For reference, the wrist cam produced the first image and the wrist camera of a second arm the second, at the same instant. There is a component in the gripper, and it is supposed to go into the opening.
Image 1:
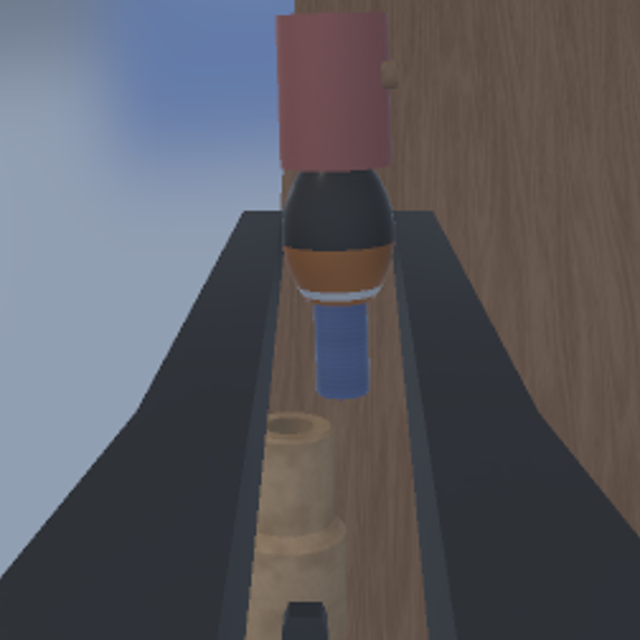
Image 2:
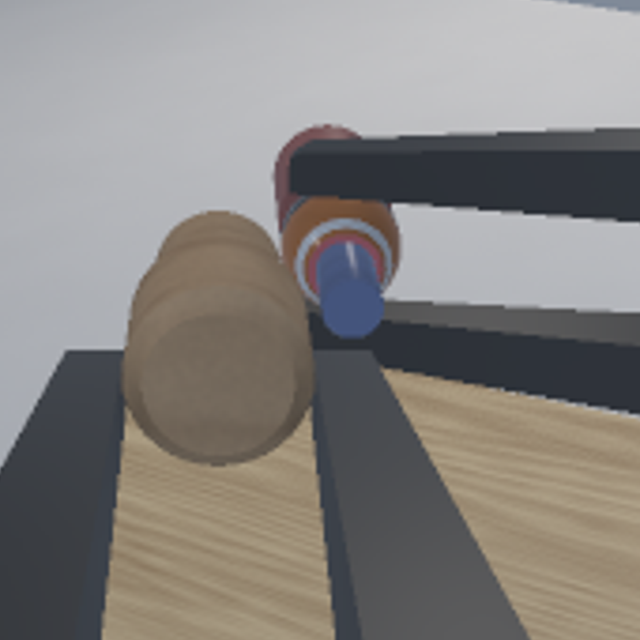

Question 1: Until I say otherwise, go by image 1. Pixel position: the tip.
[343, 391]
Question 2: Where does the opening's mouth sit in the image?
[288, 425]
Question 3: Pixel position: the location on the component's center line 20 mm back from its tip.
[337, 203]
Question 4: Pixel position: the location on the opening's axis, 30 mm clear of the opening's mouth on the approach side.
[289, 169]
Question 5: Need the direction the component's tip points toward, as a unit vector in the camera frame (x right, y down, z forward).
[0.03, 1.00, 0.06]
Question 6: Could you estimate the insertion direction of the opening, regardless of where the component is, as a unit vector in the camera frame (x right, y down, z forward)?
[0.00, 1.00, 0.06]
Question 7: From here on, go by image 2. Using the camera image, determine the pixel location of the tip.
[353, 309]
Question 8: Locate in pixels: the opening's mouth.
[218, 270]
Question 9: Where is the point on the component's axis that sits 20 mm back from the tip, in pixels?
[338, 235]
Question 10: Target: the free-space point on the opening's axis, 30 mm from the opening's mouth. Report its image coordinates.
[218, 174]
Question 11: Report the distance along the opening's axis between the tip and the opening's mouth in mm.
7.7 mm
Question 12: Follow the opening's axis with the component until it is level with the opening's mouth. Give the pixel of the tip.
[360, 340]
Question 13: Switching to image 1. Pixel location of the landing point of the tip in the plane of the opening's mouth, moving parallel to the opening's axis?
[342, 462]
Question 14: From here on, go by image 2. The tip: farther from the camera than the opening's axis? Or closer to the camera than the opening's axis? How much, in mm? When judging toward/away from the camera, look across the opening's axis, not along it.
7.7 mm farther
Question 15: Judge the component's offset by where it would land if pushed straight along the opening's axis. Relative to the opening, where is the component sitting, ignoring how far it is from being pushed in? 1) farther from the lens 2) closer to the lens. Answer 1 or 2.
1
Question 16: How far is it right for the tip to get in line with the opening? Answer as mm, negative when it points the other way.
-11.1
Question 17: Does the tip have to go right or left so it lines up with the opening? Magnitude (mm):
11.1 mm left
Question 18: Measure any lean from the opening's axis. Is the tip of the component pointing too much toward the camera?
No
